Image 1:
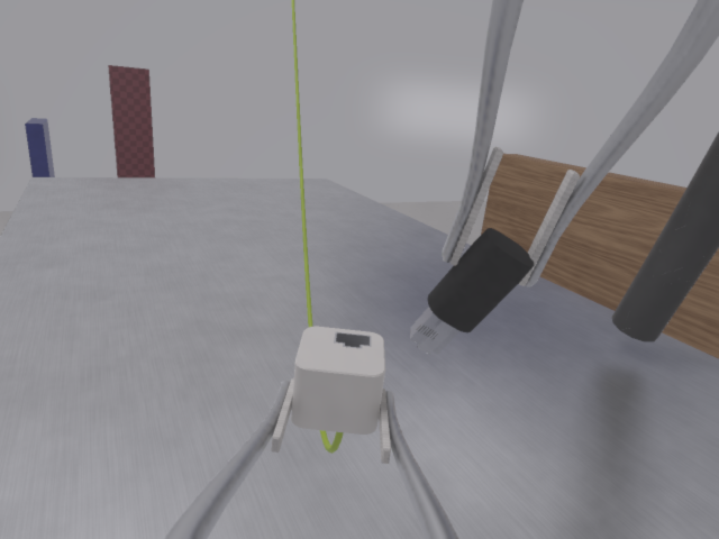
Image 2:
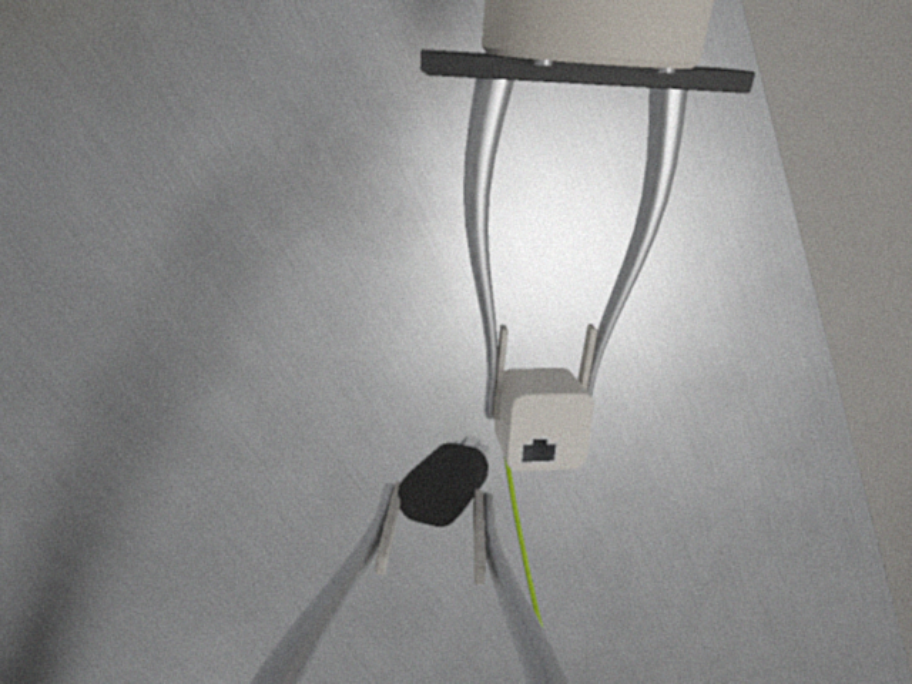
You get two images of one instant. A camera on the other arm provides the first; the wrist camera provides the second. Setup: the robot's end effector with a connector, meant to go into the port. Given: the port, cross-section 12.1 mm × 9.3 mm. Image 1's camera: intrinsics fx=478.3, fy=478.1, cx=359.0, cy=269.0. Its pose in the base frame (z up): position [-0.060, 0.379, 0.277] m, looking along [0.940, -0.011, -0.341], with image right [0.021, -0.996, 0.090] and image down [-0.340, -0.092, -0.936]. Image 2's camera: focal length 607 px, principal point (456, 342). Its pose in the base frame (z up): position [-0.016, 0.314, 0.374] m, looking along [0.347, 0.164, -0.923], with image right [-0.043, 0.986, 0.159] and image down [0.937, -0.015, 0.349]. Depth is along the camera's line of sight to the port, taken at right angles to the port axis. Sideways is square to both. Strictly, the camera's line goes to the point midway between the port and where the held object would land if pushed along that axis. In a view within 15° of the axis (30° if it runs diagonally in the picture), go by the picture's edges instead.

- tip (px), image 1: (423, 341)
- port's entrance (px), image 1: (352, 339)
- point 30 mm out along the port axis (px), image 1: (362, 261)
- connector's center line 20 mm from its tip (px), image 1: (458, 303)
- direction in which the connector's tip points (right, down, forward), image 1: [-0.51, 0.70, 0.49]
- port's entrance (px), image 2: (538, 453)
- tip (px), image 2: (472, 452)
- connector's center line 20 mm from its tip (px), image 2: (455, 470)
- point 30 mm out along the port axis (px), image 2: (564, 503)
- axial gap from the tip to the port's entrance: 4.1 mm
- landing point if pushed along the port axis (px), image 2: (470, 445)
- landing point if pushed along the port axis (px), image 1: (421, 351)
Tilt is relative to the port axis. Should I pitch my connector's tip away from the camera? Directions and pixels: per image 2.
No.
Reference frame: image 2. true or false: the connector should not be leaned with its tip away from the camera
true
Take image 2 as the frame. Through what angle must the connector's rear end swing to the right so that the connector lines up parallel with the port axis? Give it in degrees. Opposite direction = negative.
17
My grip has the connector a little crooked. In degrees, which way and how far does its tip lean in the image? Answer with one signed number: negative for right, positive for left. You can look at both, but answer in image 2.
-17°
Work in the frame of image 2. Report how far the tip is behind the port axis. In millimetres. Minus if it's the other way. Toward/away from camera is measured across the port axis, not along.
-13.4
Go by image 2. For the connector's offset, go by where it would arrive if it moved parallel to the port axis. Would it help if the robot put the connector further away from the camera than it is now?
Yes
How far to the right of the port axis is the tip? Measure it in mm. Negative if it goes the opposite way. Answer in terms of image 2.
-21.0
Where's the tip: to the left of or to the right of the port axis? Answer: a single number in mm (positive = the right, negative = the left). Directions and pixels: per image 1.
24.9
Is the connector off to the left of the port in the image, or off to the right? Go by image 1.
It's off to the right.
